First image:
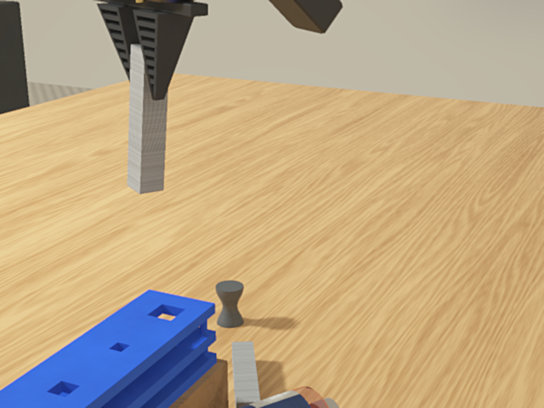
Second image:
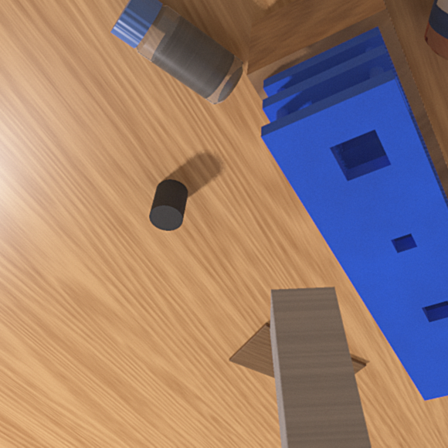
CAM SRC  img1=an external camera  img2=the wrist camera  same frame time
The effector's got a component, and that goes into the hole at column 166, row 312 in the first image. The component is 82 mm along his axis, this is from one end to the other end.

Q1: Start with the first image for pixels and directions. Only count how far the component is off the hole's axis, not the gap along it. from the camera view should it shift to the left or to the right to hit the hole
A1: to the right
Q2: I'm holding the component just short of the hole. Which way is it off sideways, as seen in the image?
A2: Left.
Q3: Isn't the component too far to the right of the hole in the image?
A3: No
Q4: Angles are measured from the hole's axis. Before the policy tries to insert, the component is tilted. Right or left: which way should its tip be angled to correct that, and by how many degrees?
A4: Right, 5 degrees
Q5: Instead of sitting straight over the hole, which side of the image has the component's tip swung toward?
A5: Left
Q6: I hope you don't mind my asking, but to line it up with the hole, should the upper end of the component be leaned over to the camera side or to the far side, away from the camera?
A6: Far side
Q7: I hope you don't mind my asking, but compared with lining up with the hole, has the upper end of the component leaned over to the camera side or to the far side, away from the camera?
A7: Camera side
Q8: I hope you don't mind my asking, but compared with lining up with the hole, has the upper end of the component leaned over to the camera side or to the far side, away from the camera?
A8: Camera side
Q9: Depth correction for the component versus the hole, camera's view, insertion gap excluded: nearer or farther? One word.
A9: nearer
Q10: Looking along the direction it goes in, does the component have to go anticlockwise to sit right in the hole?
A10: Yes
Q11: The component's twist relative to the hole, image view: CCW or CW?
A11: CW
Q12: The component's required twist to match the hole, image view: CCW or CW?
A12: CCW
